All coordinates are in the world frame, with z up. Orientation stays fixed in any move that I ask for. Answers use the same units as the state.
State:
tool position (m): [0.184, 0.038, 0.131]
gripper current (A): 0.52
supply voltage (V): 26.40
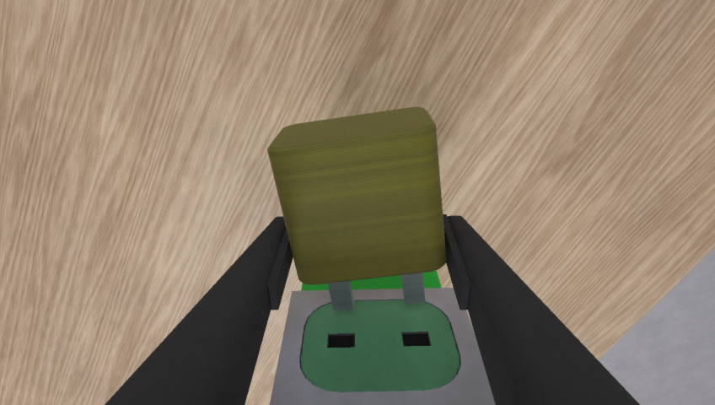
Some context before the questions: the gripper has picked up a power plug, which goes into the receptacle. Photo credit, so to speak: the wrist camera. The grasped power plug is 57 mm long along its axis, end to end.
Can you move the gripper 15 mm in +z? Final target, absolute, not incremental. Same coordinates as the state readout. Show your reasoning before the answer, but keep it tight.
Now at [0.184, 0.038, 0.131]
Move by [0.000, 0.000, 0.015]
x: 0.184 + 0.000 = 0.184
y: 0.038 + 0.000 = 0.038
z: 0.131 + 0.015 = 0.146
Answer: [0.184, 0.038, 0.146]
